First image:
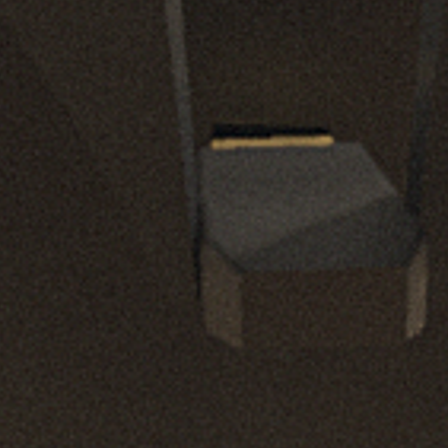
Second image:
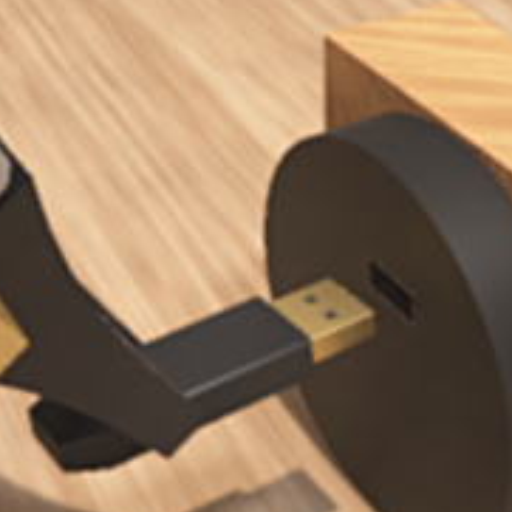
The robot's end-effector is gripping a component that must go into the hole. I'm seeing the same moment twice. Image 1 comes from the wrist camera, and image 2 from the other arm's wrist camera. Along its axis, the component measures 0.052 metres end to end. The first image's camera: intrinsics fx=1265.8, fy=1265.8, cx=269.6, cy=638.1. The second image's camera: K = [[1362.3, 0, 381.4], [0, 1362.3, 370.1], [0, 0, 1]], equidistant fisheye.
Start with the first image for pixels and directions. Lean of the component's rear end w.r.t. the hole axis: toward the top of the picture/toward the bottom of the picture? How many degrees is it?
Down, 0.5 degrees

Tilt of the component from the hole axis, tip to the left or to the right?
Left

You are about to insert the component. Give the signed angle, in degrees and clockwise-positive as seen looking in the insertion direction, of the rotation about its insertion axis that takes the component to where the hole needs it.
+4.0°

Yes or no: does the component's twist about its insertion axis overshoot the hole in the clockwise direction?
No
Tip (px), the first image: (272, 162)
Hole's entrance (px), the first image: (271, 150)
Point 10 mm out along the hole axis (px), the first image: (272, 167)
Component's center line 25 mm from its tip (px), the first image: (291, 216)
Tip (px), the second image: (352, 306)
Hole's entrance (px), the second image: (391, 291)
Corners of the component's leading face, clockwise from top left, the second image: (329, 277), (374, 311), (375, 336), (330, 301)
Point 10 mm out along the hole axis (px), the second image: (337, 311)
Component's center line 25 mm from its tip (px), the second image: (212, 367)
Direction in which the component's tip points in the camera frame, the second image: [0.80, -0.38, 0.46]
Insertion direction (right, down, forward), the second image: [0.83, -0.34, 0.43]
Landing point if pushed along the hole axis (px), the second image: (391, 291)
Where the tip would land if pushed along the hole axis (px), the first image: (270, 150)
